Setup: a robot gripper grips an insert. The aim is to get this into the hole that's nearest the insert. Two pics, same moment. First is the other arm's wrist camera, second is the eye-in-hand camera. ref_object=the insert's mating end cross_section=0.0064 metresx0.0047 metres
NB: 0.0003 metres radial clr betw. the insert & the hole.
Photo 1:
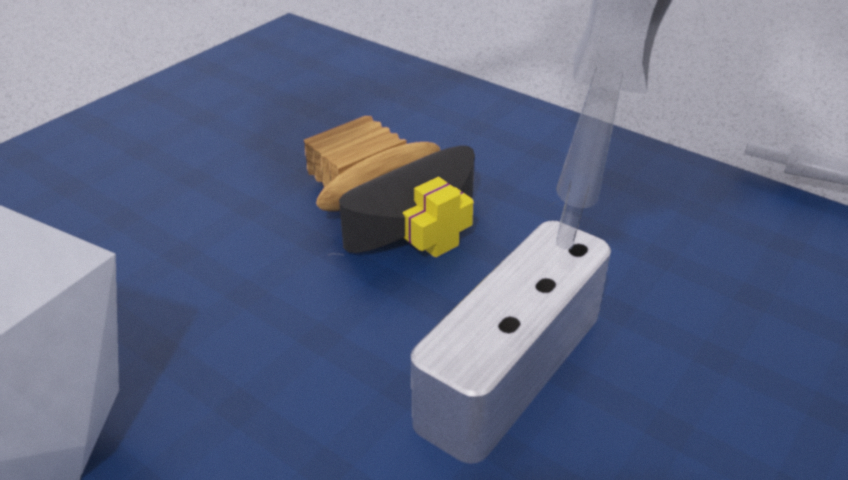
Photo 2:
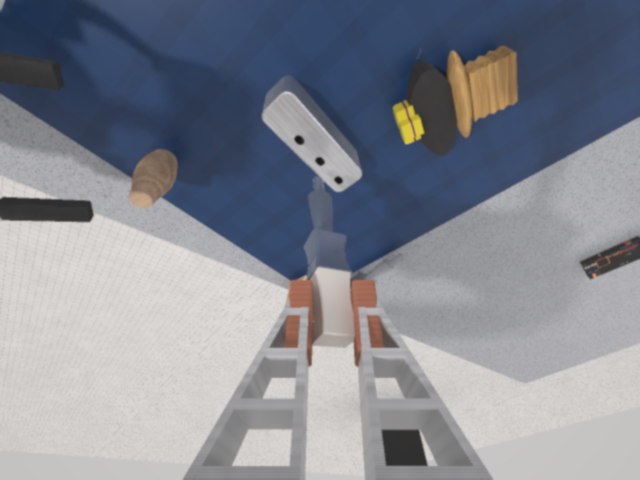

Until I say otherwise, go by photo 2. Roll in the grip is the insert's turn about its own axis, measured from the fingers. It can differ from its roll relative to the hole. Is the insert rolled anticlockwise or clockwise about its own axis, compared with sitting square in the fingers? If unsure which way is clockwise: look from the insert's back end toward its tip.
clockwise

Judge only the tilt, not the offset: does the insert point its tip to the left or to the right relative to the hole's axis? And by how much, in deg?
left, 1.2°

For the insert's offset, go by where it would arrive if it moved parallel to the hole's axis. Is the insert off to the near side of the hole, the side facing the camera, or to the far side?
far

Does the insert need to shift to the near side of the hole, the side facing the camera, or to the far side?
near

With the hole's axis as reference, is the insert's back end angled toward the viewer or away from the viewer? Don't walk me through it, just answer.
away

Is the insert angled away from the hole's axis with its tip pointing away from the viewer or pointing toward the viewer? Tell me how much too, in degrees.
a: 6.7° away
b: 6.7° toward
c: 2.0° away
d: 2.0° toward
b

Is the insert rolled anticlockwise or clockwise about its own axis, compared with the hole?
anticlockwise

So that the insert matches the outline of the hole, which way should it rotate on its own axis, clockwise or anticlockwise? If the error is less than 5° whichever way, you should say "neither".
clockwise

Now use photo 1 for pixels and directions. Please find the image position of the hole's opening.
(545, 285)

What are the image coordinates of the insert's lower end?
(564, 242)

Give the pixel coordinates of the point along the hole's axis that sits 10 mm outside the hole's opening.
(549, 258)

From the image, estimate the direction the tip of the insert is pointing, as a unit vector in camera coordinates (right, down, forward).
[-0.10, 0.80, 0.59]

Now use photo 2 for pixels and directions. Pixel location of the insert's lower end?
(318, 179)

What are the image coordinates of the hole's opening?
(320, 161)

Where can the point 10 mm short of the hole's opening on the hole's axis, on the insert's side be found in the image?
(320, 169)

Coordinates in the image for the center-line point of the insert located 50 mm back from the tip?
(324, 243)

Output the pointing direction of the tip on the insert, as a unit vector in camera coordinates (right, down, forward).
[-0.08, -0.78, 0.62]

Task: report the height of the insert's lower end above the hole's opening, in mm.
16.7 mm

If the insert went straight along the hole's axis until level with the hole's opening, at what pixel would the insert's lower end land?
(317, 165)

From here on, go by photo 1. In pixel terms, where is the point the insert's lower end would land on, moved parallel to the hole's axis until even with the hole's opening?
(557, 288)
